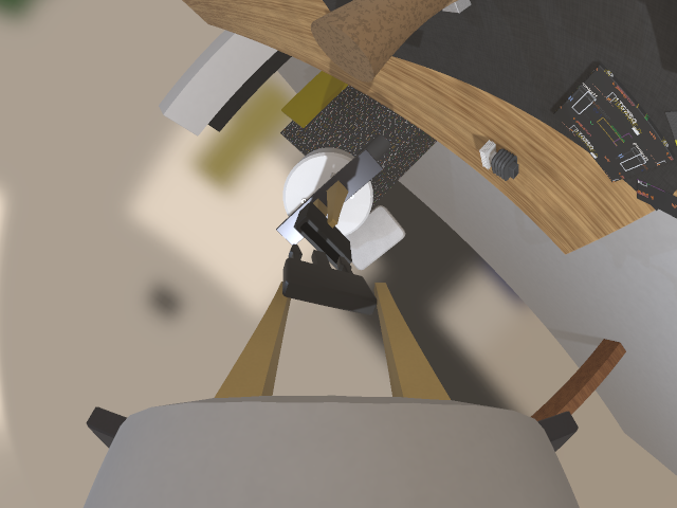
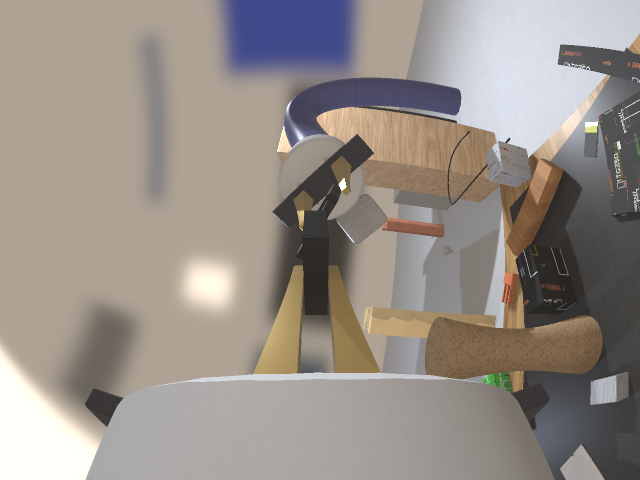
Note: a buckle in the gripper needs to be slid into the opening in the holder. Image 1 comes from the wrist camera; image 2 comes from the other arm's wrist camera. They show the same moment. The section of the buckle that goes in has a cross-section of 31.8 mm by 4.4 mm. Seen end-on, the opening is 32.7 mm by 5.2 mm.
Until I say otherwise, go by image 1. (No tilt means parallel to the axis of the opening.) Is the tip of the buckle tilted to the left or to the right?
The tip is tilted to the left.

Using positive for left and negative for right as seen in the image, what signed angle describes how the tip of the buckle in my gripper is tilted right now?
8°

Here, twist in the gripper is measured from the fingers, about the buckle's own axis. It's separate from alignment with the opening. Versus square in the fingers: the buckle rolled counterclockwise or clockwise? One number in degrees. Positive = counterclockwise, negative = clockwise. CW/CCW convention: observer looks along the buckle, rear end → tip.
-18

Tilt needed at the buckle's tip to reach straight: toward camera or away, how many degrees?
Toward, 8°

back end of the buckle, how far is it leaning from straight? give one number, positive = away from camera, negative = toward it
-8°

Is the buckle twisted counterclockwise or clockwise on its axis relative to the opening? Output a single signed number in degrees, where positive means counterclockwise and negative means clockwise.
29

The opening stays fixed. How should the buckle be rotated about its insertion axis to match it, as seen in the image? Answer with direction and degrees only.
clockwise 29 degrees
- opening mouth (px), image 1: (323, 245)
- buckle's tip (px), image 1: (318, 254)
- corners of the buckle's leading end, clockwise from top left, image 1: (292, 243), (344, 257), (342, 264), (290, 251)
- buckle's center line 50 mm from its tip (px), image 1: (332, 298)
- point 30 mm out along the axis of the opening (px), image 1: (321, 272)
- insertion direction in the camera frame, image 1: [-0.01, -0.43, 0.90]
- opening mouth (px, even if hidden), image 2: (315, 245)
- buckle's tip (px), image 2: (310, 239)
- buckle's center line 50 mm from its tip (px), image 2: (325, 206)
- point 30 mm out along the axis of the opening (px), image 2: (315, 222)
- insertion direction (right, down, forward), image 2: [0.02, 0.44, -0.90]
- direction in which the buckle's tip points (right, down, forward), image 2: [-0.18, 0.45, -0.88]
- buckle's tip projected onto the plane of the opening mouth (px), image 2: (310, 247)
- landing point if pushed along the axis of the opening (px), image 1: (319, 247)
